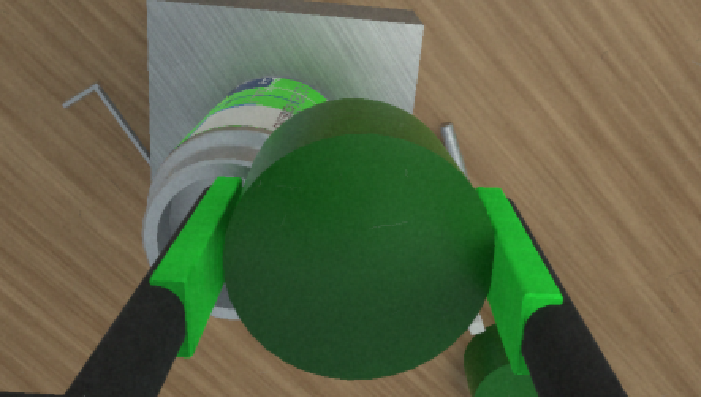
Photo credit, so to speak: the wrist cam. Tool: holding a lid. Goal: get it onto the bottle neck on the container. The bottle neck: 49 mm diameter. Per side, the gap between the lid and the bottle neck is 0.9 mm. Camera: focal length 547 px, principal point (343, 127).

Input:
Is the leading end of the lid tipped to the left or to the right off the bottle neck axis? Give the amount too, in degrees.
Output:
3 deg left
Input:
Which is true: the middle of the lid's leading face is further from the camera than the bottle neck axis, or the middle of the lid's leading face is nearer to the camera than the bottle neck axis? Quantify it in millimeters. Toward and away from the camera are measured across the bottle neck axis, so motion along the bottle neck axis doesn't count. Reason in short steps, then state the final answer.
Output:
Leading end at (352, 201), bottle neck at (231, 245)
Gap along the axis ≈ 2.5 mm
Pushed straight on, it lands at (352, 197)
Its miss has a component of 78.3 px nearer to the camera
Scale that way ≈ 3.41 px/mm
Offset = 78.3 / 3.41 = 23.0 mm
Answer: 23.0 mm nearer
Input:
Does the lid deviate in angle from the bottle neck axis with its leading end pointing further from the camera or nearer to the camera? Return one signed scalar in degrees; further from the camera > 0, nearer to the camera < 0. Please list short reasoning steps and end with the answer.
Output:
If it were straight, the lid would be seen about 26° from end-on
It's seen about 23° from end-on
Its back end leans 26 - 23 = 3° nearer to the camera, so its leading end points further from the camera
Answer: 3
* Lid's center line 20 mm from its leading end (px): (356, 237)
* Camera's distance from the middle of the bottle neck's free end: 15.2 cm
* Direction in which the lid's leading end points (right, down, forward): [-0.03, -0.26, 0.97]
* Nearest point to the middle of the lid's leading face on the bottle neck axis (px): (228, 250)
